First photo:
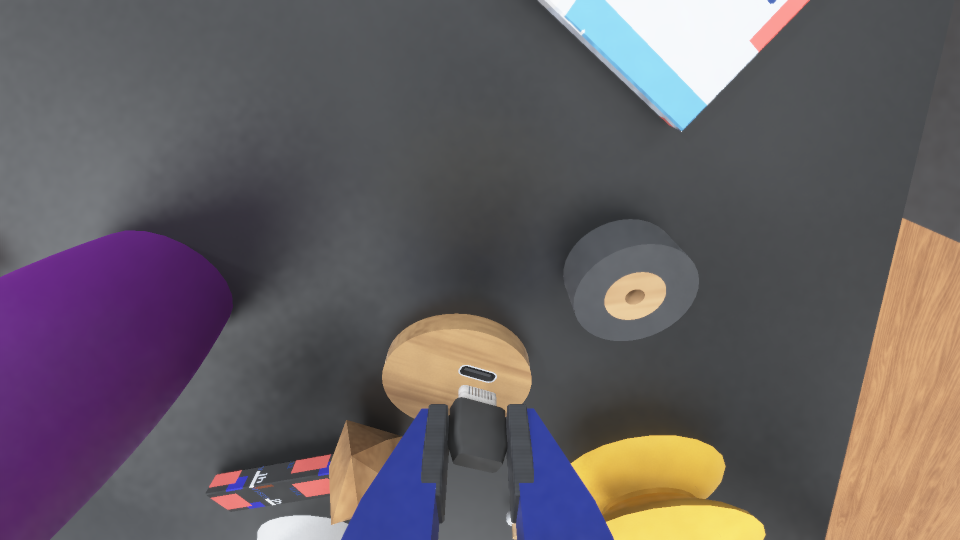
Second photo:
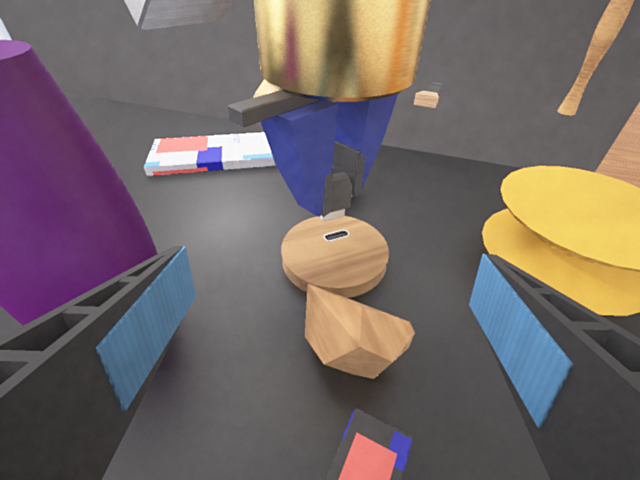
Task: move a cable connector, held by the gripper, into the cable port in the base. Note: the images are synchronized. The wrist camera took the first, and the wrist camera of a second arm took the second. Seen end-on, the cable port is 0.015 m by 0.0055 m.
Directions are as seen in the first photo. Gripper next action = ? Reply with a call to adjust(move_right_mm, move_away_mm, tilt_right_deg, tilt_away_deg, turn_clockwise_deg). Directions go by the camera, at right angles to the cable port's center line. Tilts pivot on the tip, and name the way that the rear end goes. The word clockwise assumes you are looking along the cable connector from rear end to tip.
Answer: adjust(0.1, 3.7, 0, 0, 0)

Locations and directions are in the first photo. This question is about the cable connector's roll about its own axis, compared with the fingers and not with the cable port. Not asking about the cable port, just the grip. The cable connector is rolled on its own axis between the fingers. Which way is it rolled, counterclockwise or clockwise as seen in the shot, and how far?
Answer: Clockwise, 23°

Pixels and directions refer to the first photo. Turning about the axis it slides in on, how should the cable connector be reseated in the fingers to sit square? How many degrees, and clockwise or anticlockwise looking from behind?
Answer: 23 degrees anticlockwise
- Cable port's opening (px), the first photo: (477, 373)
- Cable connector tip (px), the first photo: (477, 392)
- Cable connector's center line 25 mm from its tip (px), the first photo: (477, 457)
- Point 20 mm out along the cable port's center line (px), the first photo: (478, 417)
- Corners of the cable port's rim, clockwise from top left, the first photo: (463, 364), (497, 374), (491, 382), (458, 373)
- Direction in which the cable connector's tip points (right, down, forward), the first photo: [0.00, -0.55, 0.83]
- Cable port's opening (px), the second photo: (336, 235)
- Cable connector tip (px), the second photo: (332, 217)
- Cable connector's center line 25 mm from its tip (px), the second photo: (334, 180)
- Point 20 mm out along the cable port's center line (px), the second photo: (338, 208)
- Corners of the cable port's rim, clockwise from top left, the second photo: (323, 235), (345, 229), (349, 234), (327, 241)
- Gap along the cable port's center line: 12.0 mm
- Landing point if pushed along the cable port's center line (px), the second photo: (331, 232)
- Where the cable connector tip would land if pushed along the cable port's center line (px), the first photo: (477, 367)
